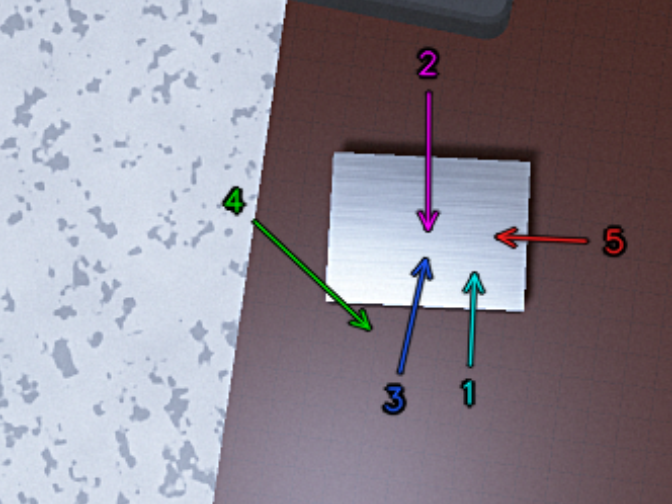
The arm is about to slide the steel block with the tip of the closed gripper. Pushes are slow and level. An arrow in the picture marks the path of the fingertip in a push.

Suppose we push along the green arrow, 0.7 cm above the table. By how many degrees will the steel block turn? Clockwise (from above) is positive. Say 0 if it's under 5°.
-31
